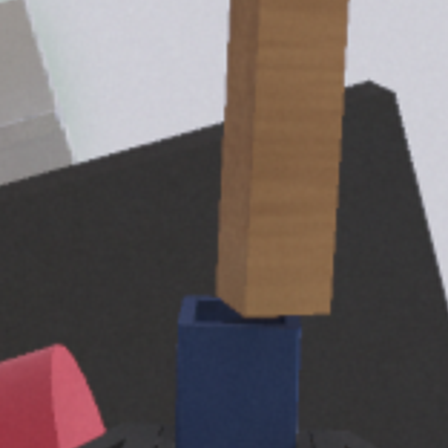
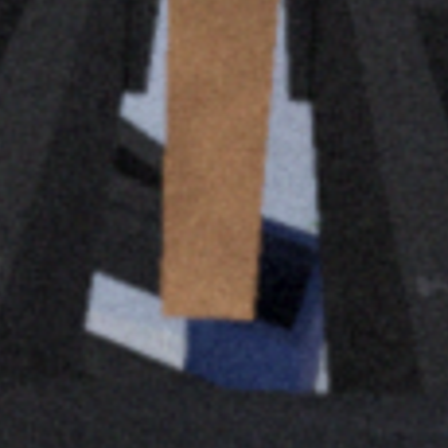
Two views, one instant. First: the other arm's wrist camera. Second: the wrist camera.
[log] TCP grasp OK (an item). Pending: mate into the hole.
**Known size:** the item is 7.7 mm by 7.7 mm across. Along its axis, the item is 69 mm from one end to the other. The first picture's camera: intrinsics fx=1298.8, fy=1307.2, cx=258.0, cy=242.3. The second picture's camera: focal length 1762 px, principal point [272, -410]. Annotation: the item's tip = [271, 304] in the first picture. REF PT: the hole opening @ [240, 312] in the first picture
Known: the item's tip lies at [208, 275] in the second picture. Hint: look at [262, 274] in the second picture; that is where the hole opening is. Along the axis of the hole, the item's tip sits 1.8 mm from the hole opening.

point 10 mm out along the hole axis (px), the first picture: [243, 201]
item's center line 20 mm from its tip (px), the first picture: [284, 70]
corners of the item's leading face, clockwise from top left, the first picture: [216, 295], [296, 292], [330, 313], [244, 317]
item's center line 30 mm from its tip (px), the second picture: [218, 70]
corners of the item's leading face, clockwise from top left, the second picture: [165, 233], [252, 234], [252, 318], [161, 317]
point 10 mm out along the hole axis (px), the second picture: [269, 212]
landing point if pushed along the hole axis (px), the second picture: [207, 286]
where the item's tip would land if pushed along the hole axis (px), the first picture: [271, 325]

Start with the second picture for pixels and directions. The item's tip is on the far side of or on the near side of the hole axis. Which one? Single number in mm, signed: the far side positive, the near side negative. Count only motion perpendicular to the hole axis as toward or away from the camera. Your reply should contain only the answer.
-1.5

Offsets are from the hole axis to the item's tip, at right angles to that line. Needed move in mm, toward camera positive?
-1.5 mm

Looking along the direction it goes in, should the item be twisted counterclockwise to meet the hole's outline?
No.

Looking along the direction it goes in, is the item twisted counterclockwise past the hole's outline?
Yes.

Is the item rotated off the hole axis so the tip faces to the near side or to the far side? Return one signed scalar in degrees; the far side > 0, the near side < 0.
1

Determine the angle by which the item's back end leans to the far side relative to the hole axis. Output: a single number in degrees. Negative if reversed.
-1

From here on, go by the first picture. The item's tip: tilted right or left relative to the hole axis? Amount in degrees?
left, 1 degree

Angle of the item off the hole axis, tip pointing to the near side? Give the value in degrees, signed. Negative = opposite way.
0

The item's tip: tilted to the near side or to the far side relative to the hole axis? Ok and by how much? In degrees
0 degrees
